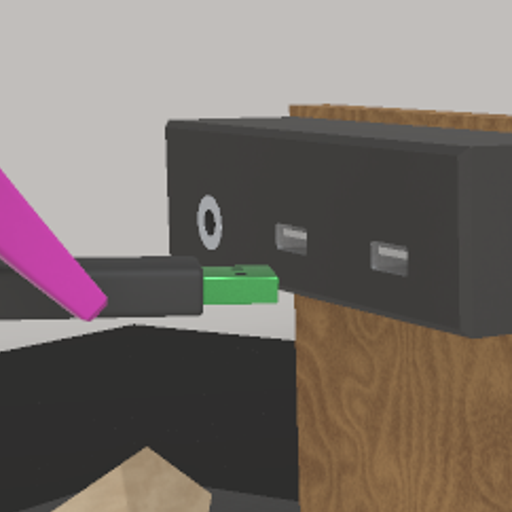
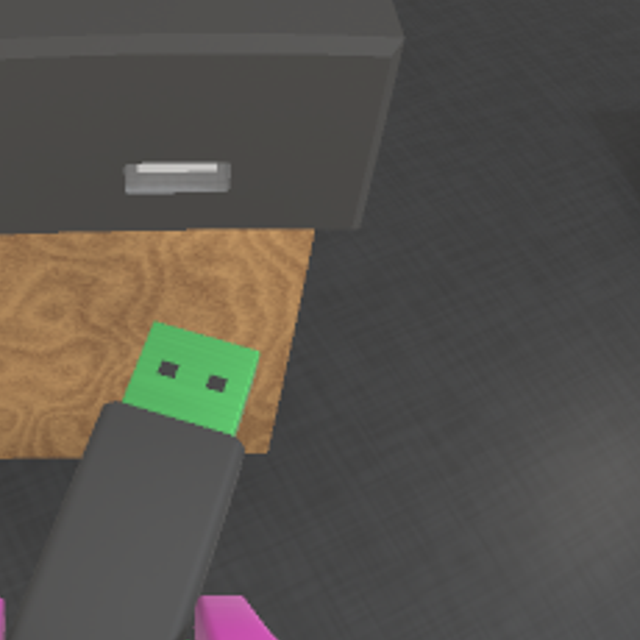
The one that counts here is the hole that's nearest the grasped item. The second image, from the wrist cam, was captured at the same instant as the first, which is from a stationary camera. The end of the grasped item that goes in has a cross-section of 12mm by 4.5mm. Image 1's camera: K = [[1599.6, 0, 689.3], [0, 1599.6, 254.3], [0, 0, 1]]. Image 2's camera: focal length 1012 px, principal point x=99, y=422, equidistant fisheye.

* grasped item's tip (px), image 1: x=274, y=284
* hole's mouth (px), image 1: x=388, y=258
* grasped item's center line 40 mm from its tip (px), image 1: x=15, y=288
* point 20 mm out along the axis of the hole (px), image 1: x=285, y=267
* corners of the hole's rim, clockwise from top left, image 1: x=370, y=240, x=407, y=247, x=407, y=276, x=371, y=269
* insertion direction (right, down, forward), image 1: [0.76, -0.08, 0.65]
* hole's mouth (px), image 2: x=177, y=177
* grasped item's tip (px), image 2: x=205, y=346
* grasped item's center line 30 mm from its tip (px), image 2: x=116, y=592
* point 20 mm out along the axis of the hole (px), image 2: x=186, y=311
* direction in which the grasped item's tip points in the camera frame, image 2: [0.33, -0.81, 0.49]
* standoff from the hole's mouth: 23.1 mm
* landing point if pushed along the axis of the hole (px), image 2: x=193, y=190
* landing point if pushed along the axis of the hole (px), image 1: x=395, y=272

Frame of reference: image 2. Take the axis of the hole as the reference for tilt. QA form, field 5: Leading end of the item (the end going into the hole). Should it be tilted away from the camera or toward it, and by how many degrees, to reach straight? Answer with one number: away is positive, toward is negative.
-4°

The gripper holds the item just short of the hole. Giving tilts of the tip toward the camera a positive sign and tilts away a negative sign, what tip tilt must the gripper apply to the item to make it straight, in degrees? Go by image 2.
+4°

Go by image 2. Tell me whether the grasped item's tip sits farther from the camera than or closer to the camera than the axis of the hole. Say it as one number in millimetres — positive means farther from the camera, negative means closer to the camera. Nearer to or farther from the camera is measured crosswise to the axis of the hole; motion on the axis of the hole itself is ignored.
+2.4

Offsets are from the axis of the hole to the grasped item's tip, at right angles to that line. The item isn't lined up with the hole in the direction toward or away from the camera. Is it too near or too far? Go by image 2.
Too far

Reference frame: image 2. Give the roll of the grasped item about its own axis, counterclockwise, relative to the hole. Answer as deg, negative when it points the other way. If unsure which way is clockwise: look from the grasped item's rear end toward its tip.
-2

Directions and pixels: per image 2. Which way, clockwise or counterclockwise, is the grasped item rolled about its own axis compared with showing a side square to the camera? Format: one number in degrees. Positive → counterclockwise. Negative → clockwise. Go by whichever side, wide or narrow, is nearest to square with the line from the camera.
+6

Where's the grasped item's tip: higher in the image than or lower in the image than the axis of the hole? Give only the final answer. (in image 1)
lower

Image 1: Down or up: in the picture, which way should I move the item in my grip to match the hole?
up

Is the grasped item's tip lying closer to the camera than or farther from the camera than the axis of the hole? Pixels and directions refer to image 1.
closer

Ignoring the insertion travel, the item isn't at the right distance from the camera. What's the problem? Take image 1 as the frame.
It's too close to the camera.
